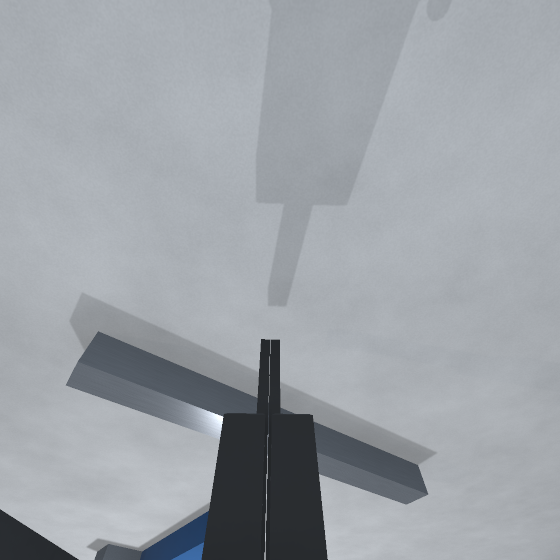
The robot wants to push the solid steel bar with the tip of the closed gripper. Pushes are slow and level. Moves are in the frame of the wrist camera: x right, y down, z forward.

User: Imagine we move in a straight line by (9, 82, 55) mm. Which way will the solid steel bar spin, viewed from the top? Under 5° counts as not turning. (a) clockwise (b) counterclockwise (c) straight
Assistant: c

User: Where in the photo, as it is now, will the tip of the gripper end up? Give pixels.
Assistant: (286, 458)

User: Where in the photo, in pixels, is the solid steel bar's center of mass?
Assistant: (280, 434)

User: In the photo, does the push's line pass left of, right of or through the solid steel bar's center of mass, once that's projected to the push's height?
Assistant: Through it
